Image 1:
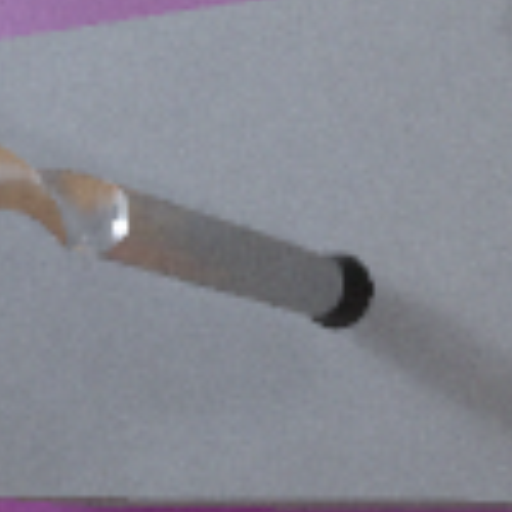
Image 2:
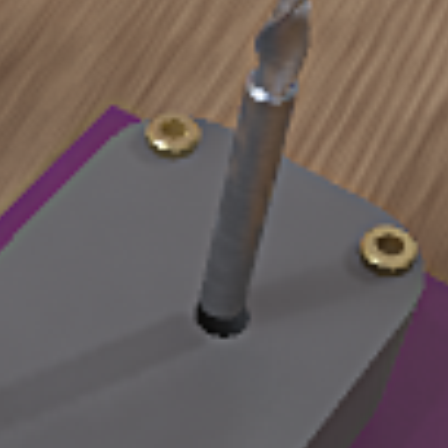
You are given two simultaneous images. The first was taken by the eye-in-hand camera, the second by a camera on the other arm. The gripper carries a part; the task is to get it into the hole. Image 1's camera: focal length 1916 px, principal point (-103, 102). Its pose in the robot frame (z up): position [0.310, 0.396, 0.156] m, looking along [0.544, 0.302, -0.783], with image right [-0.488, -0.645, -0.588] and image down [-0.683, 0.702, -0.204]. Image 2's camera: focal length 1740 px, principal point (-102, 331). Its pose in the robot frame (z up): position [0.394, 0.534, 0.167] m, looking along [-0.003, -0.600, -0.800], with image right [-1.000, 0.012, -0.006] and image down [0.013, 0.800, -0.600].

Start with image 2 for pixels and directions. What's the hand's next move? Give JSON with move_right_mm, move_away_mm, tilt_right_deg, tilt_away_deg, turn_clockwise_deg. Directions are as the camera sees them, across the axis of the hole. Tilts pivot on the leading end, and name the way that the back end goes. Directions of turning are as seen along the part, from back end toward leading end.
{"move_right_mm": 0.3, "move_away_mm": 0.4, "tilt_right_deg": 0, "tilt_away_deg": 0, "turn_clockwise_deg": 0}
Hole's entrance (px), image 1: (336, 290)
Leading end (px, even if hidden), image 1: (315, 285)
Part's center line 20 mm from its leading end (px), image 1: (183, 244)
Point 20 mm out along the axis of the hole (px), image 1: (209, 251)
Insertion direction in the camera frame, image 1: [0.59, 0.20, 0.78]
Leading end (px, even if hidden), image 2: (221, 303)
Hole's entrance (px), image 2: (221, 315)
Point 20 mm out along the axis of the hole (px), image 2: (252, 184)
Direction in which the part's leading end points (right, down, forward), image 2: [0.01, 0.60, 0.80]
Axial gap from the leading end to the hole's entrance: 2 mm
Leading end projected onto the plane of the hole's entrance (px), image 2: (218, 317)
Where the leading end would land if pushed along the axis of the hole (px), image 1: (329, 289)
